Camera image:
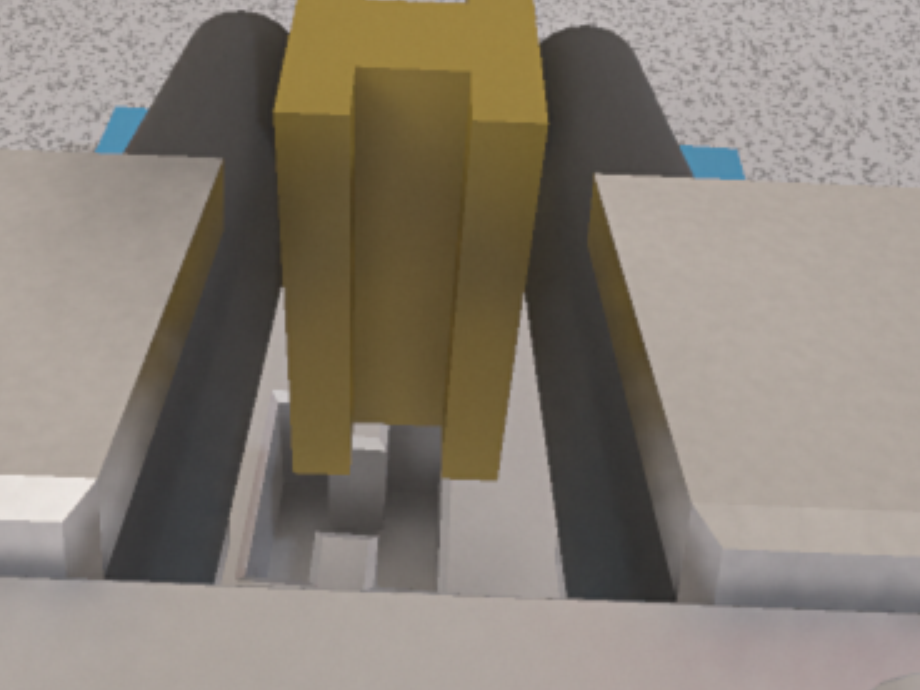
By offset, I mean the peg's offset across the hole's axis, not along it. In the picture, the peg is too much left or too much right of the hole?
Too much right
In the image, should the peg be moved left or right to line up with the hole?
Left
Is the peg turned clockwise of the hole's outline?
No.
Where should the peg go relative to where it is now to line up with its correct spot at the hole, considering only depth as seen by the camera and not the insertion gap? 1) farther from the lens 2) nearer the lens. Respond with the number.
1
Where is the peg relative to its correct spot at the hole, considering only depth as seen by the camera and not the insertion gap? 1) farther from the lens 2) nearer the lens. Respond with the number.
2
